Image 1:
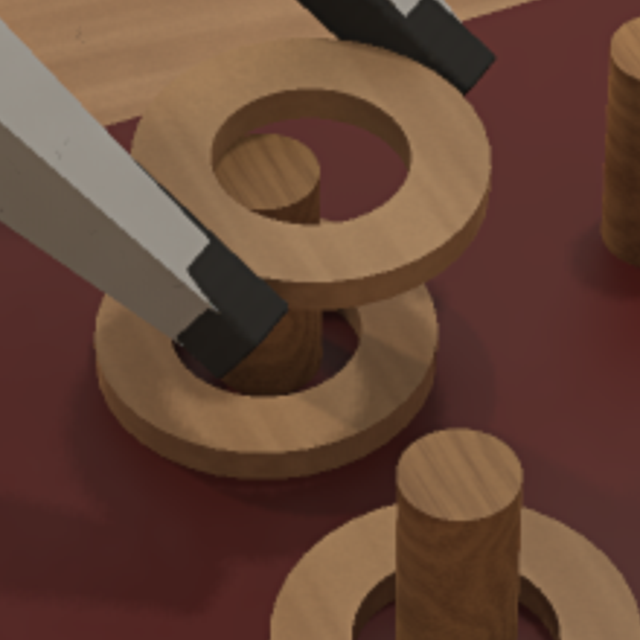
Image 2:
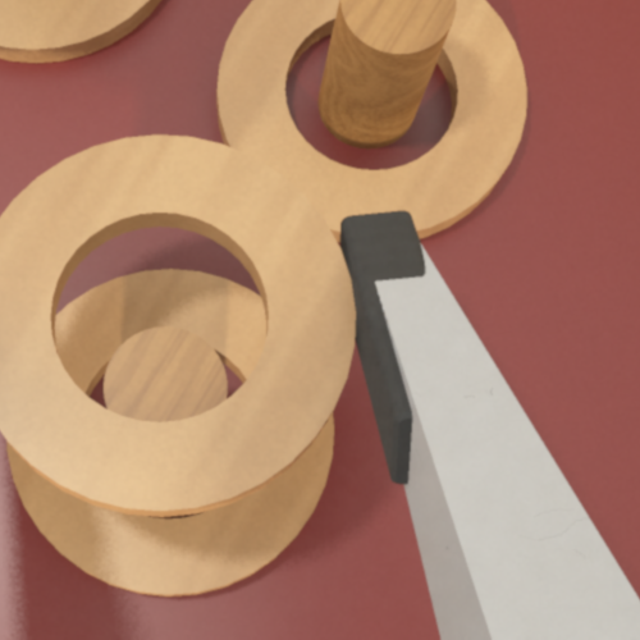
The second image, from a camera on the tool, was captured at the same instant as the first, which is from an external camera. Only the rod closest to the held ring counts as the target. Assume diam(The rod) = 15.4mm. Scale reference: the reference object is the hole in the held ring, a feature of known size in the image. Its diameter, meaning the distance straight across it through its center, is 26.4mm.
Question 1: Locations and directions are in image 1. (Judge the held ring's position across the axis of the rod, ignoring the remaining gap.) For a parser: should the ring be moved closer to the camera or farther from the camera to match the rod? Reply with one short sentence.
It should be moved farther from the camera.
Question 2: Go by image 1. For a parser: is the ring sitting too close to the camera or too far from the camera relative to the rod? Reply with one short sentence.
It is too close to the camera.
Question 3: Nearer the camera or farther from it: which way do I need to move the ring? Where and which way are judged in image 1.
Farther from it.
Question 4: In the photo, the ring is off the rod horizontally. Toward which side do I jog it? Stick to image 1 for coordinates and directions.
The left side
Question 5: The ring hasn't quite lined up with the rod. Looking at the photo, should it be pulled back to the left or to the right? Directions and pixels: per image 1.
It should be pulled back to the left.
